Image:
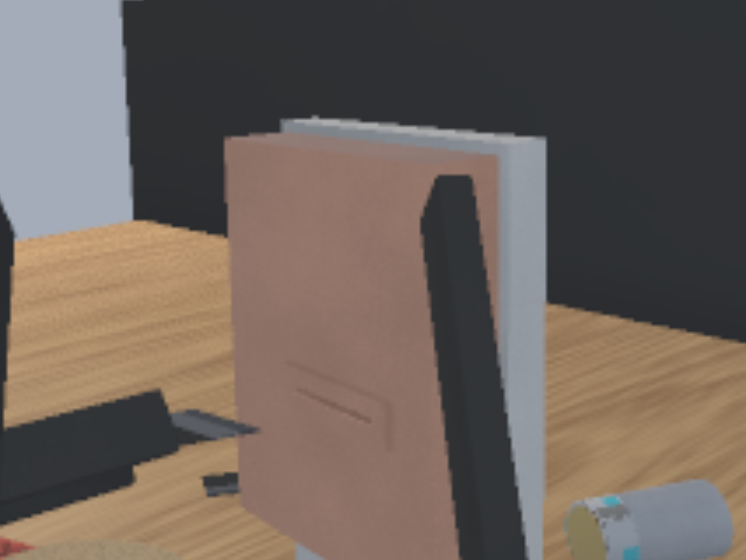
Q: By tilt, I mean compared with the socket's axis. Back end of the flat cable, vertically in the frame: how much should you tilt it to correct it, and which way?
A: 5°, down
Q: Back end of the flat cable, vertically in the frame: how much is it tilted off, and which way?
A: 5°, up
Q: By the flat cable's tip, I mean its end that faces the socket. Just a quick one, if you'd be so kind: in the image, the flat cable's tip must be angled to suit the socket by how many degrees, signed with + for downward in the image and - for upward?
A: -5°
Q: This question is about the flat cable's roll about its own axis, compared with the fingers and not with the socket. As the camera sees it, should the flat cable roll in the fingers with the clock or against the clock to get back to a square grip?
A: against the clock
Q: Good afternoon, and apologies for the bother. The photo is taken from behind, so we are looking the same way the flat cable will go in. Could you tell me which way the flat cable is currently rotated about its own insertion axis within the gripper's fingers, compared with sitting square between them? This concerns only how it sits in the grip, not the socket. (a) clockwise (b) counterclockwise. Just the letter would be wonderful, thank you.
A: a
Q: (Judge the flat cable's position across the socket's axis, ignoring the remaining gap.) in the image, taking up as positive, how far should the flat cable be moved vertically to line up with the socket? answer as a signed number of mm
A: -2.9 mm
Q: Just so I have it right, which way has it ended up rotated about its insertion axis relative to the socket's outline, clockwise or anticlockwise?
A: Anticlockwise
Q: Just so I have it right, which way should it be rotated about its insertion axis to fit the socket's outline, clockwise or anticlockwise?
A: Clockwise
